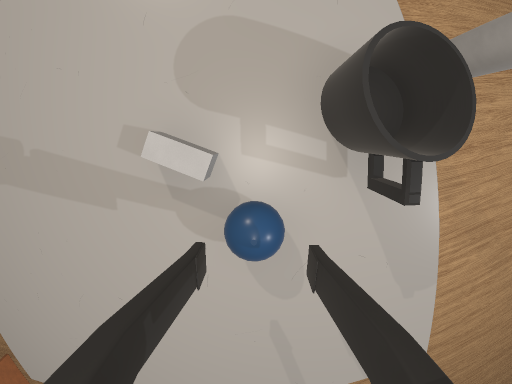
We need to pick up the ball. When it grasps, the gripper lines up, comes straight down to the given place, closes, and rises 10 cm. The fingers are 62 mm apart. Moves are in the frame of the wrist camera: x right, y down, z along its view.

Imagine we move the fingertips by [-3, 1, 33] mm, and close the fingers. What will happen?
It slips out of the fingers as they lift.

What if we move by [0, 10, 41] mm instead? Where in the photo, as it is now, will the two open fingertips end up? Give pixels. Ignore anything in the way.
[216, 257] and [297, 259]

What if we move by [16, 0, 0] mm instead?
[232, 257] and [333, 258]
